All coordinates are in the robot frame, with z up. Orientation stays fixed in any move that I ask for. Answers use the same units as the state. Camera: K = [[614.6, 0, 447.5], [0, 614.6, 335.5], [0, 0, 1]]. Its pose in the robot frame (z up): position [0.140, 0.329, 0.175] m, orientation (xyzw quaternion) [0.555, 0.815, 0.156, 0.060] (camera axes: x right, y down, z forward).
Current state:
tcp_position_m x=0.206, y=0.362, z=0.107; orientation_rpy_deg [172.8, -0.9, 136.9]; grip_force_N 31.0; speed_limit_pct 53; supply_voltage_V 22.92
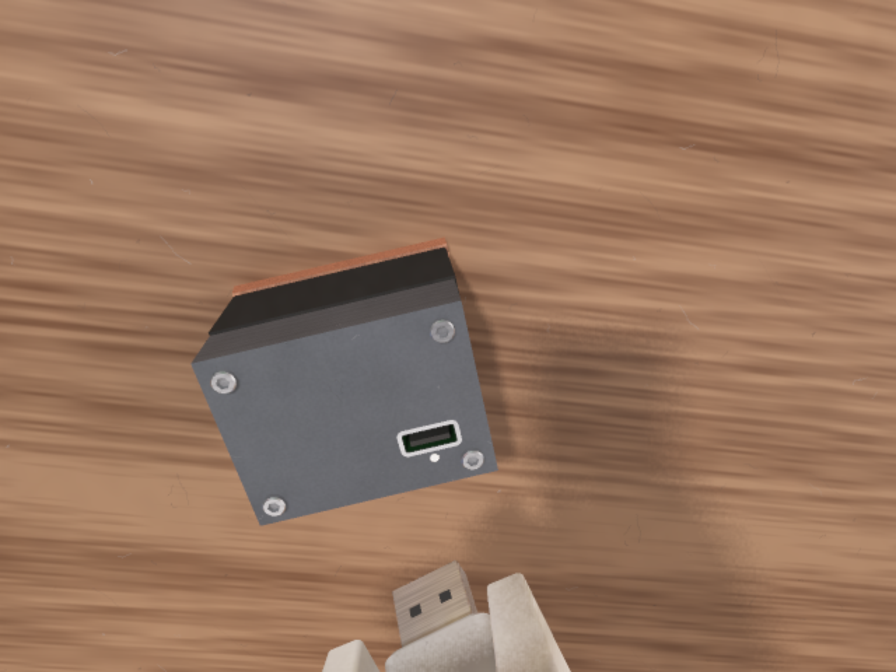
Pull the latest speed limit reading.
53%

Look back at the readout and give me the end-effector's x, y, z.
x=0.206, y=0.362, z=0.107

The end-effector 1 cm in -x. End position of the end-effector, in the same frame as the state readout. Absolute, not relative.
x=0.196, y=0.362, z=0.107

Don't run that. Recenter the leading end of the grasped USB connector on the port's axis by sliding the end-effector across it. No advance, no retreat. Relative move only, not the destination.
x=-0.001, y=0.003, z=0.000
